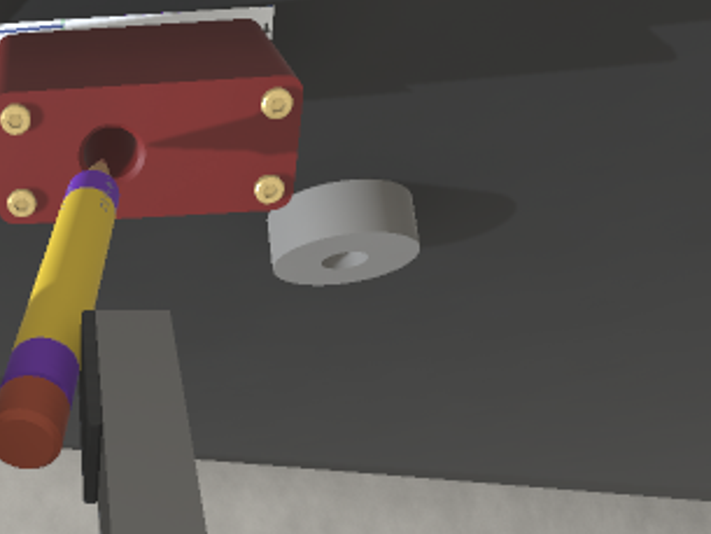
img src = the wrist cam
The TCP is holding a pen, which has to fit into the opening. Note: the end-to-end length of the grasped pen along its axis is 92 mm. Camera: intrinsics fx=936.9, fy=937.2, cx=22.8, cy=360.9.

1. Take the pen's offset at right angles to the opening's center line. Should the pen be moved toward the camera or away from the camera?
away from the camera

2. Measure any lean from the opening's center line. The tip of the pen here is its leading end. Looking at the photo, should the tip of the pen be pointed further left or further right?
It should be pointed further left.

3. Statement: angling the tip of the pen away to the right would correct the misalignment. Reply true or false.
false

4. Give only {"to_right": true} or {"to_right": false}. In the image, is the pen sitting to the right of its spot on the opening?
{"to_right": false}
